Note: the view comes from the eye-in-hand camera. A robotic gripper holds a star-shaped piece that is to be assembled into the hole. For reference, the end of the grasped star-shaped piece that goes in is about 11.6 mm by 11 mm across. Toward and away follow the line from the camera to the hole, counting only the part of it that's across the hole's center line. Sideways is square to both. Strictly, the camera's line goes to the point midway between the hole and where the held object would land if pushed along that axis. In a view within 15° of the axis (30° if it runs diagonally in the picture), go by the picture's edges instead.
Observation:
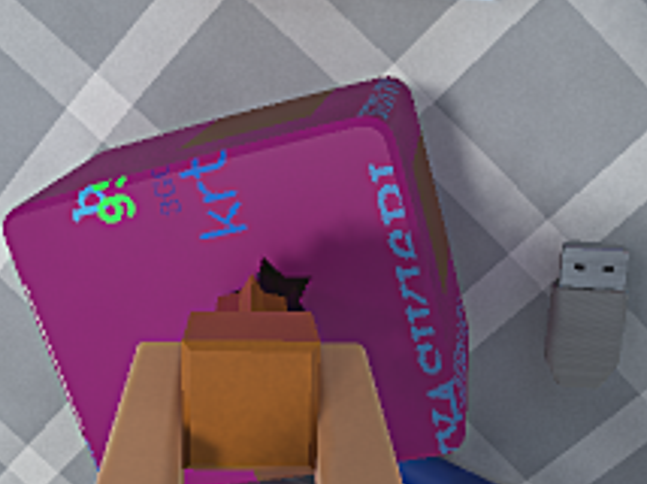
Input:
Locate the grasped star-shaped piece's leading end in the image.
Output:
[251, 307]
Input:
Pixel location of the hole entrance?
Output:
[275, 298]
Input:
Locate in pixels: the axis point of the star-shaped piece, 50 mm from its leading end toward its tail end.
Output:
[250, 391]
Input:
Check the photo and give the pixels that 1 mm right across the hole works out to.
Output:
5.8
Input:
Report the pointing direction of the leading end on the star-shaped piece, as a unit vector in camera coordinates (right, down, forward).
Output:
[-0.01, -0.24, 0.97]
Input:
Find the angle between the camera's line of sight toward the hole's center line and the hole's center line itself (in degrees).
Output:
25°
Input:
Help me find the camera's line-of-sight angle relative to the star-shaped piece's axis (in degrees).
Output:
12°
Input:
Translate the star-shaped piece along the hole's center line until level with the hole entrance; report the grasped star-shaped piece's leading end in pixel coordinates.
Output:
[253, 303]
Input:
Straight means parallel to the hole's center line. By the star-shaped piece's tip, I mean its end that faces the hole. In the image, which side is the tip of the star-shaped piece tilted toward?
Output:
Left
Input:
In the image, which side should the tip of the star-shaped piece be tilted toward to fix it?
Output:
Right
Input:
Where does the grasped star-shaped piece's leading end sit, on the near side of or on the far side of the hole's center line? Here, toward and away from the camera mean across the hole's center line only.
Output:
far side
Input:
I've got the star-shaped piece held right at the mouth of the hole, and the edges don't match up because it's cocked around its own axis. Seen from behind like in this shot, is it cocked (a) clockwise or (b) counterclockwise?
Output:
a
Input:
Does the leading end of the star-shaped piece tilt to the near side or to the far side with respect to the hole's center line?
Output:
far side
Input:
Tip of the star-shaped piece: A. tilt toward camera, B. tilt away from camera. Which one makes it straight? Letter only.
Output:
A
